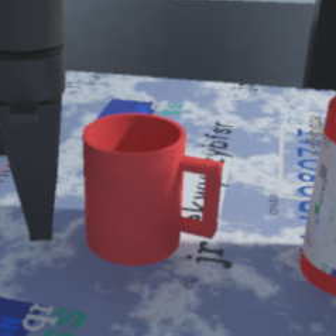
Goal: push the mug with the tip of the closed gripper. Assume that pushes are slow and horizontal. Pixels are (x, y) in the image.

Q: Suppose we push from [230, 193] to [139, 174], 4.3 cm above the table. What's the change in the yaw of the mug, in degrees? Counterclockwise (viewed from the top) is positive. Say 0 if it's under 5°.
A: 39
